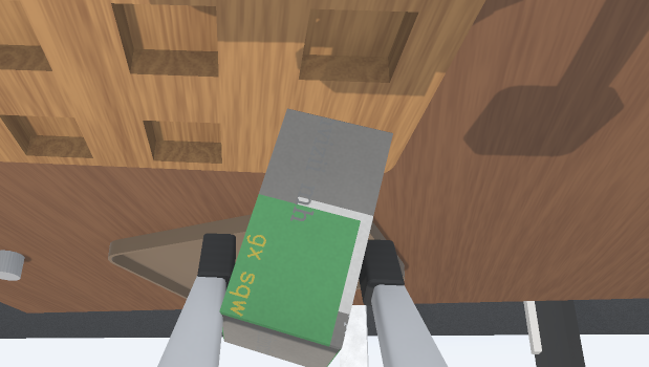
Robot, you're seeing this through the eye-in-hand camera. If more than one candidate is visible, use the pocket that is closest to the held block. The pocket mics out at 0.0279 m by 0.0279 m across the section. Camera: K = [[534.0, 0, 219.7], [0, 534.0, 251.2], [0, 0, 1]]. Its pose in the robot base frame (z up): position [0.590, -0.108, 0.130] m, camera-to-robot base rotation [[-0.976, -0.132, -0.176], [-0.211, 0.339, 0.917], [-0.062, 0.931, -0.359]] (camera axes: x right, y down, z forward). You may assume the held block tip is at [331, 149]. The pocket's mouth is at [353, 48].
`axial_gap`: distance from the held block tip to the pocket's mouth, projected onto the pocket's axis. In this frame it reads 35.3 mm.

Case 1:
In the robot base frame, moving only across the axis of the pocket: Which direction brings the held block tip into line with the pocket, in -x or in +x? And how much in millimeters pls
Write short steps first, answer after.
Move right ≈ 6.4 mm, along [-0.91, -0.43, 0.00]
Move away from the camera ≈ 4.1 mm, along [-0.43, 0.91, 0.00]
x: 6.4 × -0.91 + 4.1 × -0.43 = -7.6 mm
Answer: -x, 7.6 mm
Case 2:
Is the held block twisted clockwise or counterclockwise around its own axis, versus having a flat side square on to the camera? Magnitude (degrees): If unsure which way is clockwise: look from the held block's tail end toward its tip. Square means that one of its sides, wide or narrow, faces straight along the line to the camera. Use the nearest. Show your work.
Across its tip, its midline runs from [283, 138] to [380, 161]
Square to the camera, that would run from [283, 138] to [380, 162]
So it's rolled about 1° counterclockwise
Answer: Counterclockwise, 1°
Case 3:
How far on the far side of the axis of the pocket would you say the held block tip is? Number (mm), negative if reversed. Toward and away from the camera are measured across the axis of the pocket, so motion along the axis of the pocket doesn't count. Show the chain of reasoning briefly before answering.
Tip at [331, 149], pocket at [353, 48]
Gap along the axis ≈ 35.3 mm
Pushed straight in, it lands at [329, 41]
Its miss has a component of 10.4 px towards the camera
Scale that way ≈ 2.53 px/mm
Offset = 10.4 / 2.53 = 4.1 mm
Answer: -4.1
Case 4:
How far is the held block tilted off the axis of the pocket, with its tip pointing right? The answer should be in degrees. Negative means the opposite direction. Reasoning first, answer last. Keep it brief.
Tip at [331, 149]
50 mm back along its center line: [279, 332]
If it were straight, that would be at [334, 343]
The difference has a component of 54.1 px left
At about 4.53 px/mm, that's 54.1 / 4.53 = 11.9 mm
Its tail end leans asin(11.9 / 50) = 14° that way, so its tip points right
Answer: +14
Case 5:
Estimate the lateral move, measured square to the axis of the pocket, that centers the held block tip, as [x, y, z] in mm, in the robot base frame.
[-7.5, 1.0, 0.0]
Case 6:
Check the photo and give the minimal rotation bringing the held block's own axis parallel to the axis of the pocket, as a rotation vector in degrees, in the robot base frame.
[2, -14, 0]
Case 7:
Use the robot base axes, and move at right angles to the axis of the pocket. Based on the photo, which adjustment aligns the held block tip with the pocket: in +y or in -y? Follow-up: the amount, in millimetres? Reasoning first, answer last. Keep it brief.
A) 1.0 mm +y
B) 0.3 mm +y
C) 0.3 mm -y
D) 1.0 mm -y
Move right ≈ 6.4 mm, along [-0.91, -0.43, 0.00]
Move away from the camera ≈ 4.1 mm, along [-0.43, 0.91, 0.00]
y: 6.4 × -0.43 + 4.1 × 0.91 = 1.0 mm
Answer: A
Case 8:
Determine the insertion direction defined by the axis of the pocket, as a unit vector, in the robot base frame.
[0.00, 0.00, -1.00]
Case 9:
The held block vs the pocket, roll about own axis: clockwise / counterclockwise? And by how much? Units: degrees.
Counterclockwise, 1°
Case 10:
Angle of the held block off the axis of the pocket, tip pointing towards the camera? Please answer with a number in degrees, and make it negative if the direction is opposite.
-4
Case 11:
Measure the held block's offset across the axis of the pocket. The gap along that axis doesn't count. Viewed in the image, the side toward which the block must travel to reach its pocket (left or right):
Right
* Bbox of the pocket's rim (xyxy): [298, 9, 419, 82]
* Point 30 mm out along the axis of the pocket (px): [356, 139]
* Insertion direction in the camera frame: [0.06, -0.93, 0.36]
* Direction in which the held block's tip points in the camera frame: [0.31, -0.88, 0.36]
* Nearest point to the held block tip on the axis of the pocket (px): [357, 156]
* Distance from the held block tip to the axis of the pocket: 7.6 mm
